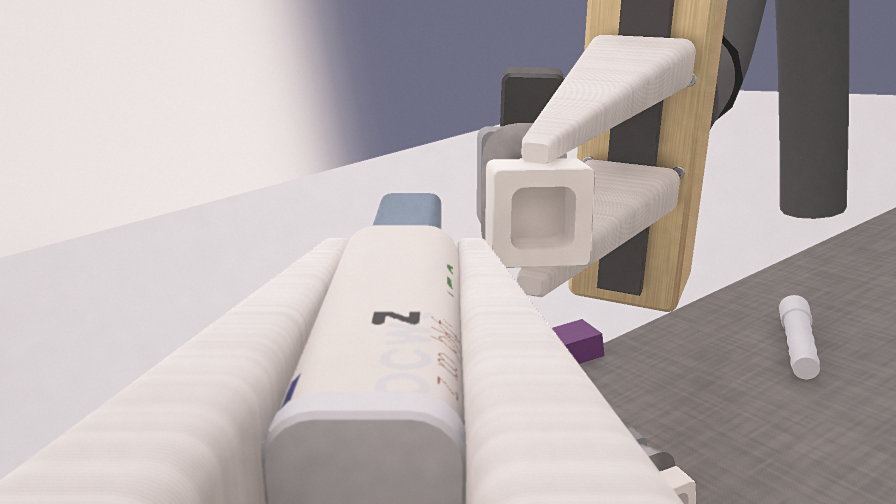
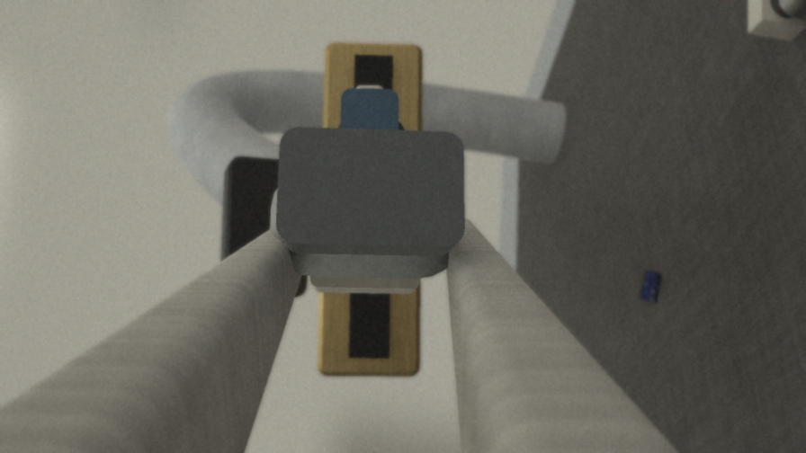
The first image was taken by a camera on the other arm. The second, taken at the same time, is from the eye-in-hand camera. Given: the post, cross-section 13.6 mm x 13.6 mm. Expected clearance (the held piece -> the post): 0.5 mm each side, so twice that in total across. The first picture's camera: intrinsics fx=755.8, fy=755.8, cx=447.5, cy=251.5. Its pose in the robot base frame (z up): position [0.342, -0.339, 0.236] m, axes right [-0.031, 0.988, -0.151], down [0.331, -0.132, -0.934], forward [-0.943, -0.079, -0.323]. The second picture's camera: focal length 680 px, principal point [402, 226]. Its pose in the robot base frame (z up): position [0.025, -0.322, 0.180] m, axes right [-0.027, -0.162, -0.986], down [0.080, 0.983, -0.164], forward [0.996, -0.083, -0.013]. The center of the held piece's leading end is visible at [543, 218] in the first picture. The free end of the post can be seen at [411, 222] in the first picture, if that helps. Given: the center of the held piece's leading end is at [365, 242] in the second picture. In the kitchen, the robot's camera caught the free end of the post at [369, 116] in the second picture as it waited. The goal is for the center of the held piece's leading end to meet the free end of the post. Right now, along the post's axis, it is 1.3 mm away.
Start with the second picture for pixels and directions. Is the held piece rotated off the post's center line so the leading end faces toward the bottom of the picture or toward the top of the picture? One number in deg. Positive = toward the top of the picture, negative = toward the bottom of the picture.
-4
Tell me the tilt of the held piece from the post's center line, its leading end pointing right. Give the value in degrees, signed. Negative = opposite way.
-2
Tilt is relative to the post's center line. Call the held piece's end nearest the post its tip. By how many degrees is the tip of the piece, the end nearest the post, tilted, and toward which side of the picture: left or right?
2° to the left
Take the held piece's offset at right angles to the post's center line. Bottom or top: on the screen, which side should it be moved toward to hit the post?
top
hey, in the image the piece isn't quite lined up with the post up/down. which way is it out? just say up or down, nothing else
down
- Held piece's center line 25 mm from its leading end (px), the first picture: [523, 195]
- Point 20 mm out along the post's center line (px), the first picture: [414, 200]
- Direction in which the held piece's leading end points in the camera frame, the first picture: [0.08, 0.29, -0.96]
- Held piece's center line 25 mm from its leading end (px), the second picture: [367, 221]
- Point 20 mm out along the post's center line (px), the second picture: [368, 90]
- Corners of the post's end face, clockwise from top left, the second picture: [341, 88], [399, 89], [398, 145], [339, 144]
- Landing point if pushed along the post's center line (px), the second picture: [365, 243]
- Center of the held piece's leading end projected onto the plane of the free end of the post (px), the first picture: [544, 220]
